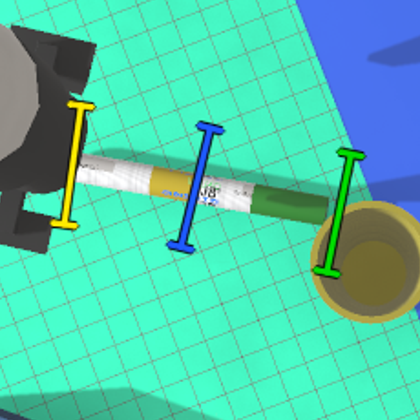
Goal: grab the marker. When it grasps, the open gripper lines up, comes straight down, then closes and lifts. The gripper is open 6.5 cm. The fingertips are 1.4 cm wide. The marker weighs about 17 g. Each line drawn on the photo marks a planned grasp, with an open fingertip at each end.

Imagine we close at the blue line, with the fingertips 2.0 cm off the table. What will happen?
The fingers miss it, and close on air.
